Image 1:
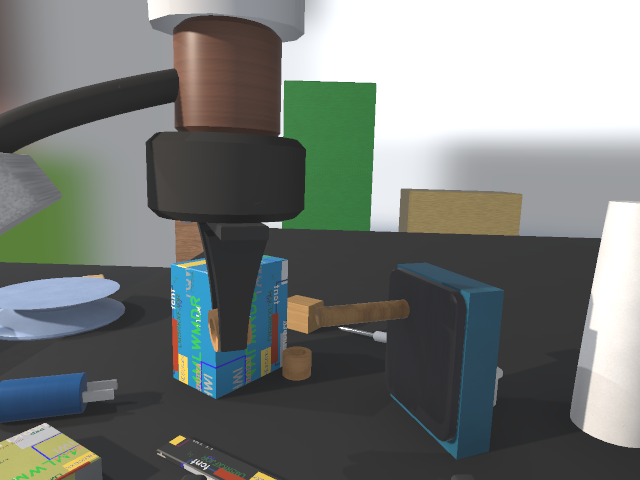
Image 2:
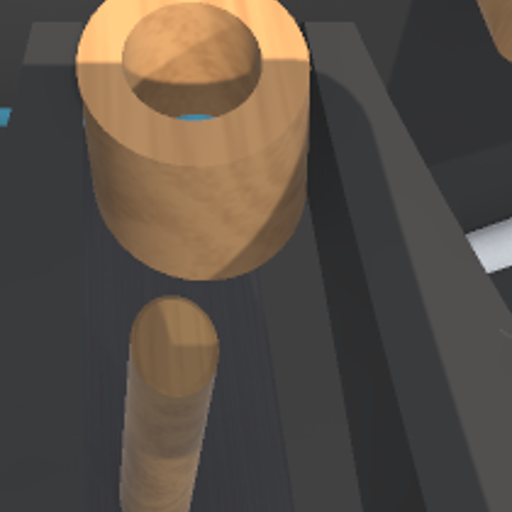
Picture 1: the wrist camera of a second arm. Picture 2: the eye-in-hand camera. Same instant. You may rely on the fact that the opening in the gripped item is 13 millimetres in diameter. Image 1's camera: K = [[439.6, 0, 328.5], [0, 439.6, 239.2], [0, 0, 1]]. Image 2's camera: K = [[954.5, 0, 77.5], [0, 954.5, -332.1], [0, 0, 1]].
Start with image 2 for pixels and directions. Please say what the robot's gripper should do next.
Tilt the gripped item's rear end 7° right and 4° closer to the camera, pivoting on its leading end. Then push it straight on.
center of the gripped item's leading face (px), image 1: (245, 323)
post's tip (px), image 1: (318, 317)
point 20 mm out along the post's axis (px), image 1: (283, 320)
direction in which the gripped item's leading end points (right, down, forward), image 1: [0.89, -0.13, 0.44]
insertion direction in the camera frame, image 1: [0.93, -0.03, 0.36]
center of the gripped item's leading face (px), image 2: (198, 171)
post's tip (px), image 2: (174, 341)
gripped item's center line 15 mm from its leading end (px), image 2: (192, 73)
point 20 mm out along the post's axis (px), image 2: (184, 265)
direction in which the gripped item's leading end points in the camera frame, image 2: [0.10, 0.87, 0.48]
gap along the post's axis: 41 mm
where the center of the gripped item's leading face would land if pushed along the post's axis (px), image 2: (175, 345)
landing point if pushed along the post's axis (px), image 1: (318, 316)
